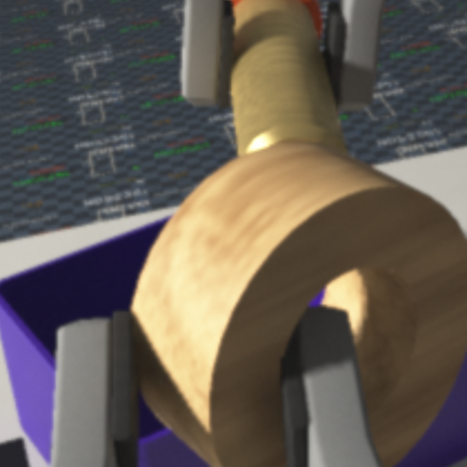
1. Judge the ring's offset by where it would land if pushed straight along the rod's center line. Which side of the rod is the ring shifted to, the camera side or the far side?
The camera side, 8.8 mm.
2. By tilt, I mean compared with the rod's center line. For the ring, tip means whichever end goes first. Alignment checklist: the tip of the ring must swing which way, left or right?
right
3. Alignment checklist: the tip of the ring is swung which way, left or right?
left
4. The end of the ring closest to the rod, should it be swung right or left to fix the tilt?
It should be swung right.
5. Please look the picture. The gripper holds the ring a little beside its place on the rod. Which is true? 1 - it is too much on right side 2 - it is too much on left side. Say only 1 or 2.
2
